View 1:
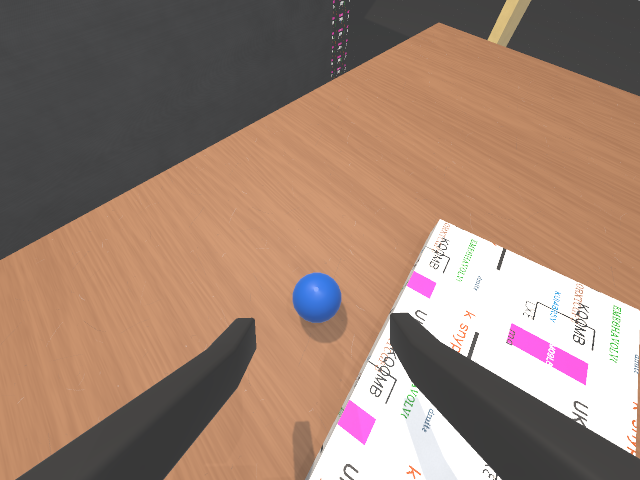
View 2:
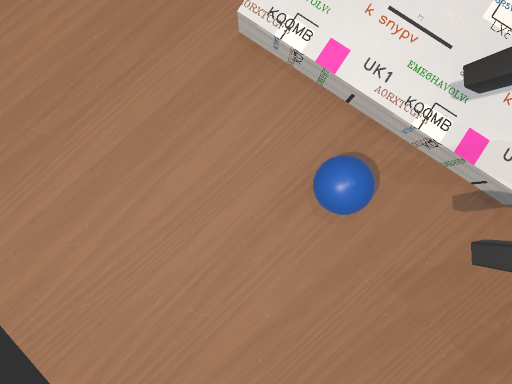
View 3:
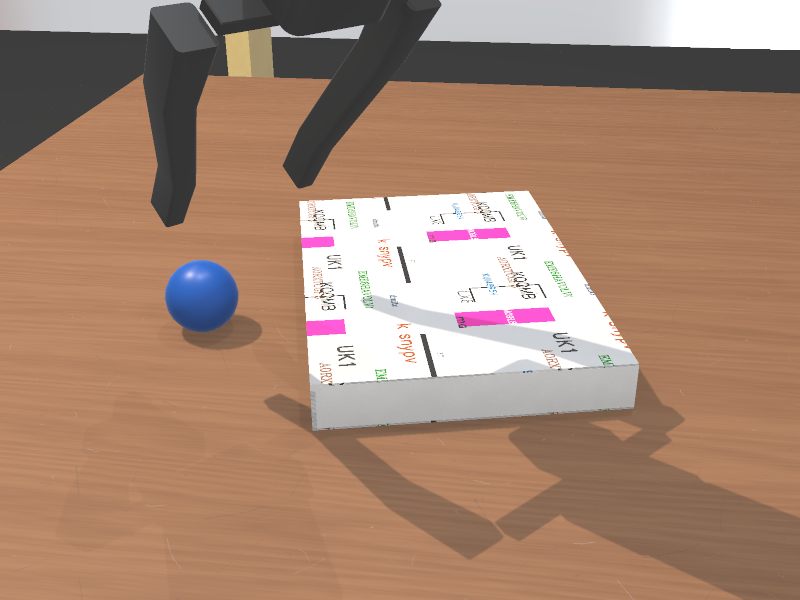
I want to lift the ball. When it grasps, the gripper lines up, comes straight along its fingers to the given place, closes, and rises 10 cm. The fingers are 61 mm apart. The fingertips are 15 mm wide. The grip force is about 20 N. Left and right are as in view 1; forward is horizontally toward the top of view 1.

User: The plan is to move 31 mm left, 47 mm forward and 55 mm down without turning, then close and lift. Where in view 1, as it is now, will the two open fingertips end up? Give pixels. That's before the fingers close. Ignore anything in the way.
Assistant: (239, 279) and (321, 276)

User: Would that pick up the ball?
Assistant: No.

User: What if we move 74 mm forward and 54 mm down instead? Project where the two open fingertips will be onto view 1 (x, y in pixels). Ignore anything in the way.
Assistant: (283, 246) and (361, 243)

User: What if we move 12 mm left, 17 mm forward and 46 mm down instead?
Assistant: (256, 318) and (350, 315)

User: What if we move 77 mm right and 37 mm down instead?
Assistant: (404, 344) and (509, 340)

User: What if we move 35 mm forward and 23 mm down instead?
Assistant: (272, 279) and (373, 276)

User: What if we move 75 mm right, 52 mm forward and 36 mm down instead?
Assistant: (388, 261) and (479, 258)

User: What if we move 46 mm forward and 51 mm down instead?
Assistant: (280, 278) and (365, 276)

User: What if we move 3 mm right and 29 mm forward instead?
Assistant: (268, 273) and (387, 270)

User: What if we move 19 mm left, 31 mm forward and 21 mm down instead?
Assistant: (239, 285) and (343, 281)
